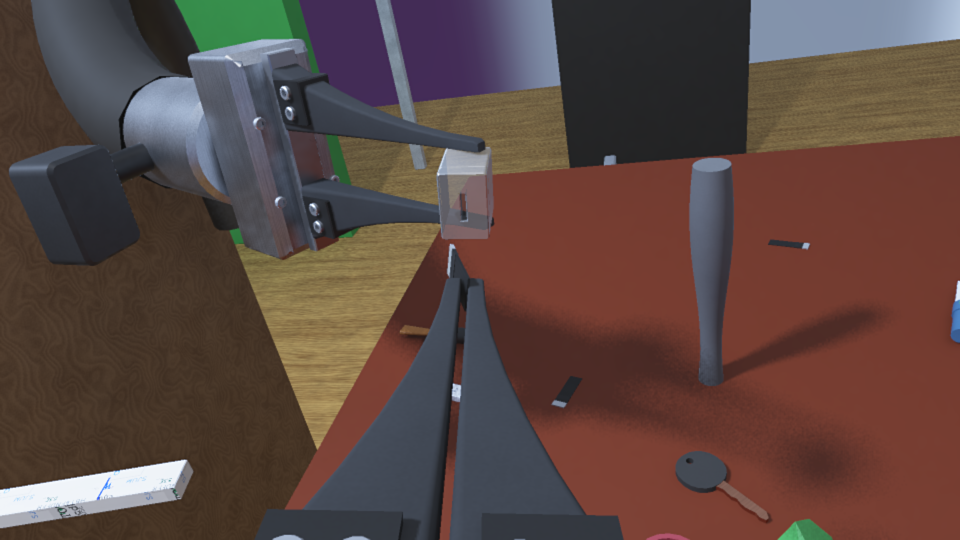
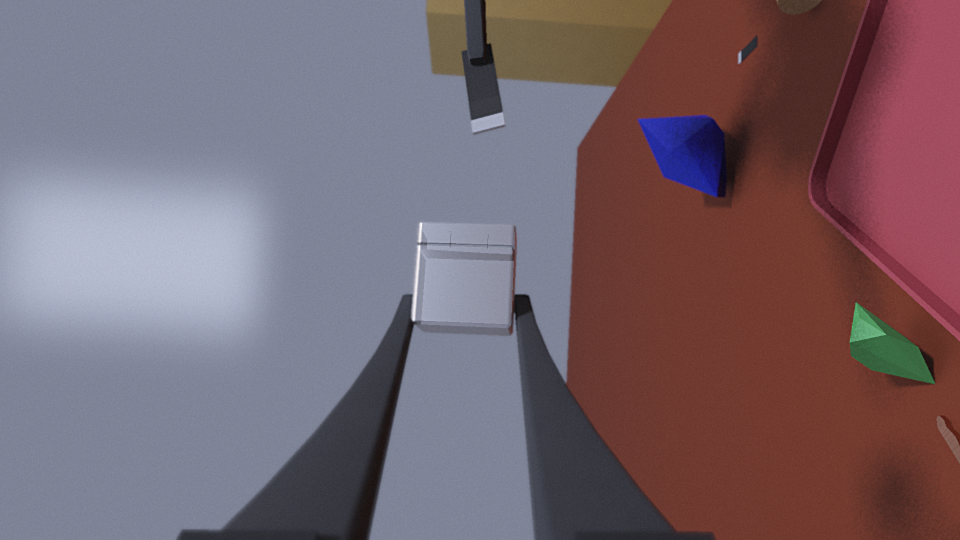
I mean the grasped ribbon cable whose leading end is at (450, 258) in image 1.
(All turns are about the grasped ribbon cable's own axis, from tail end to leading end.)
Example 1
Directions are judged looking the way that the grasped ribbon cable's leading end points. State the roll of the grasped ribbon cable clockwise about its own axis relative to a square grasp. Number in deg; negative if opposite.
5
